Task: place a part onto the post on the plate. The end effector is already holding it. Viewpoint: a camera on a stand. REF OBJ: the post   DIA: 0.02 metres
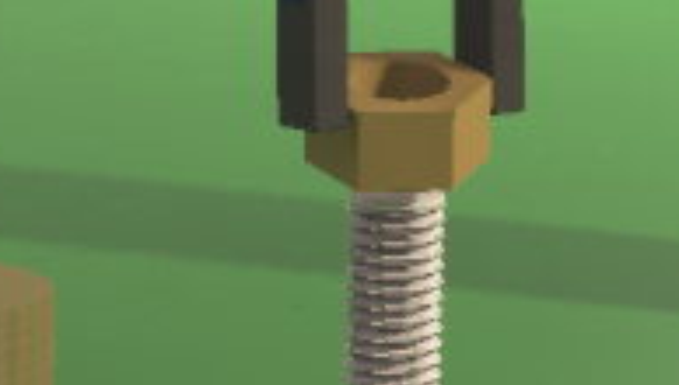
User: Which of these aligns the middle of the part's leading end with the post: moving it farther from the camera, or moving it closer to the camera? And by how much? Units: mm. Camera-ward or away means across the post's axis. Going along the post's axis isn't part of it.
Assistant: Can't tell exactly from this view: probably between 5 mm closer and 9 mm farther. A closer look or another angle would help.

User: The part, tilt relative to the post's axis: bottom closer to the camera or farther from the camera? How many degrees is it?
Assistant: Farther, 11.6 degrees

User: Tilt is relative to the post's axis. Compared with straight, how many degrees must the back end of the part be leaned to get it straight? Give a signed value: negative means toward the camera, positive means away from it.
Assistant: +11.6°

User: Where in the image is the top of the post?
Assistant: (396, 192)

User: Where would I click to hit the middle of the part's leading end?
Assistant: (397, 160)

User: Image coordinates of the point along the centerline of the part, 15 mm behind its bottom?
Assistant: (398, 90)

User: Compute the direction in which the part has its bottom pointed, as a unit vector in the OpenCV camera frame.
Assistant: [-0.02, 0.95, 0.32]

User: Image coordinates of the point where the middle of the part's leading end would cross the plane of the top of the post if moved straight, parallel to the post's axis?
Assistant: (396, 192)
